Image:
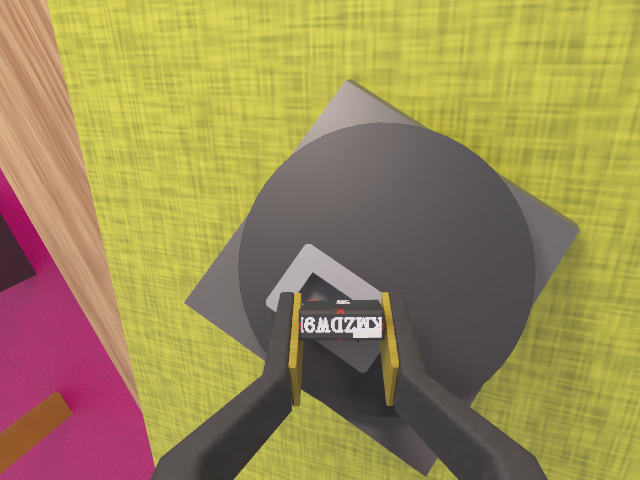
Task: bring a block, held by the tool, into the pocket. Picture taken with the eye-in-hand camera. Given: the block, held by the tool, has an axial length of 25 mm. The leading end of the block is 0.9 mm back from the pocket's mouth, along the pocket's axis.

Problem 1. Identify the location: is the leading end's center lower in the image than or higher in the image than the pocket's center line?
lower
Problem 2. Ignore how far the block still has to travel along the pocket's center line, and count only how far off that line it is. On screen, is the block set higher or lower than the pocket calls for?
lower
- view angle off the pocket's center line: 1°
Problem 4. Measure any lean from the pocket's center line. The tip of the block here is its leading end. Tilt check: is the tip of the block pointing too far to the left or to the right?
right
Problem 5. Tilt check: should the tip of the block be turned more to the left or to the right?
left
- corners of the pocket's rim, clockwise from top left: [312, 271], [376, 315], [358, 342], [294, 297]
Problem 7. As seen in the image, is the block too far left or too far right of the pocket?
Too far right
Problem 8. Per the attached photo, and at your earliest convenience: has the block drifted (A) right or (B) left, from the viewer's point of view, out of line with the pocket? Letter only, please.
A
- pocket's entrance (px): [335, 306]
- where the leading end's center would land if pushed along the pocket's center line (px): [342, 311]
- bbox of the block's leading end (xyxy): [309, 302, 375, 321]
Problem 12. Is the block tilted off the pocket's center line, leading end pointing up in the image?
yes
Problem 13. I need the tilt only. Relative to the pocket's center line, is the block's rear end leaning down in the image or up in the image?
down
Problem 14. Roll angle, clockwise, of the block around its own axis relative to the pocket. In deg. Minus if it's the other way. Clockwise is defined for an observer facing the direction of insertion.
-35
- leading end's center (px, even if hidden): [342, 311]
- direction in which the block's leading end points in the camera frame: [0.05, 0.01, 1.00]
